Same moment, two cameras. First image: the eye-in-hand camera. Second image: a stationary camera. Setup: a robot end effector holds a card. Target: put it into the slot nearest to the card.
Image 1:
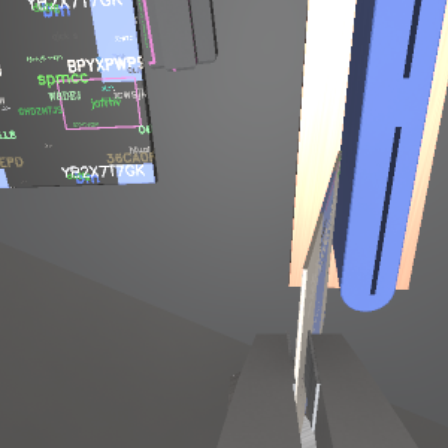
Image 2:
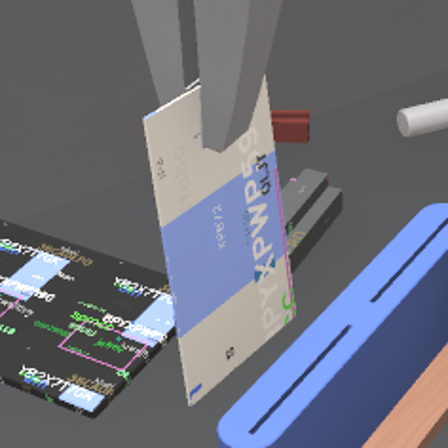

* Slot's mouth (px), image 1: (384, 217)
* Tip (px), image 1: (331, 239)
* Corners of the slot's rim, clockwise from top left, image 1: (395, 129), (401, 129), (375, 293), (370, 293)
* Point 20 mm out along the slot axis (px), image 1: (394, 247)
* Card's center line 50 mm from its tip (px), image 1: (313, 313)
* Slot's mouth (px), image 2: (302, 376)
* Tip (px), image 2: (245, 359)
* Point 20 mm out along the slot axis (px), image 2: (301, 321)
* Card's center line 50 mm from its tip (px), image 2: (222, 202)
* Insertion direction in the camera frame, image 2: [0.04, 0.88, 0.47]
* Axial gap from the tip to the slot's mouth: 4 mm
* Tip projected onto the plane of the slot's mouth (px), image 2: (245, 369)
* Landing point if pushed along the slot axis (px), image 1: (330, 234)

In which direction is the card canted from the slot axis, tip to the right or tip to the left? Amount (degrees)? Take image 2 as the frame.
Right, 4.9 degrees

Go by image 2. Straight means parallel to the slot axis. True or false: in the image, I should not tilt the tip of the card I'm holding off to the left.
False

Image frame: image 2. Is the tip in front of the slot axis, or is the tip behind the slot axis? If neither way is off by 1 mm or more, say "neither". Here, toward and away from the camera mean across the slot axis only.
Behind

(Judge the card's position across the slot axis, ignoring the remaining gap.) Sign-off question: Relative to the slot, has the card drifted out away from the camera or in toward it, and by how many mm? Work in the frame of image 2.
Out away from the camera, 4 mm

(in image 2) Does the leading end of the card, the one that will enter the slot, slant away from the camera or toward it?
toward

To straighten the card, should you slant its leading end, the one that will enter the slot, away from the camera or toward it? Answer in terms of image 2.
away
